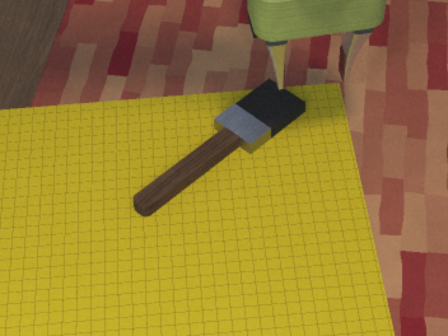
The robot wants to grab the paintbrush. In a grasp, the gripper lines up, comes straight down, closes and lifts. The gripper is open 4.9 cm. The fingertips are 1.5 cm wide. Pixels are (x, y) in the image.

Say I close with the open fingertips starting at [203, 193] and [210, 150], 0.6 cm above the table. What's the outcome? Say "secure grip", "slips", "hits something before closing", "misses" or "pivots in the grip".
hits something before closing
